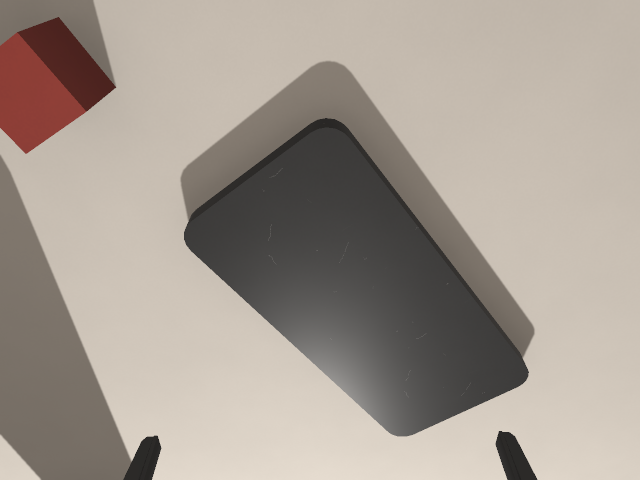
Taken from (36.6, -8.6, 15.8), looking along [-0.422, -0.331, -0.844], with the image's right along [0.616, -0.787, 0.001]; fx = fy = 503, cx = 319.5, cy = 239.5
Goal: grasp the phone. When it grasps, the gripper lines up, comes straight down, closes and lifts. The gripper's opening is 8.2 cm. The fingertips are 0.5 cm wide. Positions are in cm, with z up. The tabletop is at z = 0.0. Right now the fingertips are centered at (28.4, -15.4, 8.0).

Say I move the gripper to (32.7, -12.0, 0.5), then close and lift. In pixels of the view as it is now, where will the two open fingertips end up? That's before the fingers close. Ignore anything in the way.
(195, 121) and (458, 116)

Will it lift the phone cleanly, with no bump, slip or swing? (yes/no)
no

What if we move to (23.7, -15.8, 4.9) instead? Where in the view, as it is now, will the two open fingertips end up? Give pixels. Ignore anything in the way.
(129, 433) and (371, 430)

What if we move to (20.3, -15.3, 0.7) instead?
(113, 385) and (302, 382)
